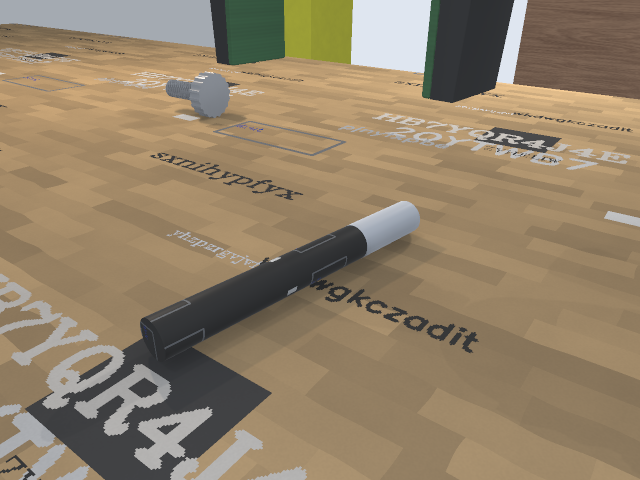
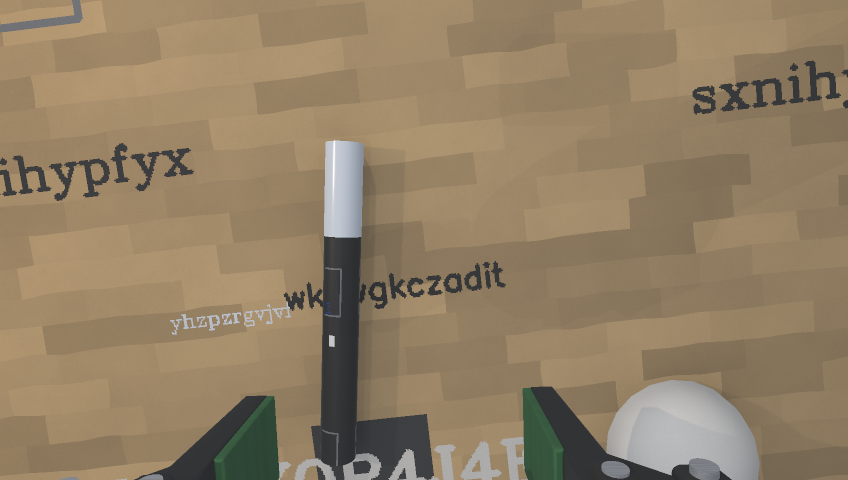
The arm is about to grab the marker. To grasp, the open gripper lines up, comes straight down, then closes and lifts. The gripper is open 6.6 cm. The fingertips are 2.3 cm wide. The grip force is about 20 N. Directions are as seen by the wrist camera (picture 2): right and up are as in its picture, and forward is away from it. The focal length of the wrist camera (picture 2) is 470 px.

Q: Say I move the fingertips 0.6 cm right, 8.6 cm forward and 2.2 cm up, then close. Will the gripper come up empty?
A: Yes.

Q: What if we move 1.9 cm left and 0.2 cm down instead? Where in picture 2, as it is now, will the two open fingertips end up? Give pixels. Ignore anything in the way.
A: [208, 443] and [453, 435]

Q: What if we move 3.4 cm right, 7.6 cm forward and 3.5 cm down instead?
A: [411, 442] and [564, 438]

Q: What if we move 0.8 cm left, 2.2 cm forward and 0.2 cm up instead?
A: [273, 401] and [482, 394]
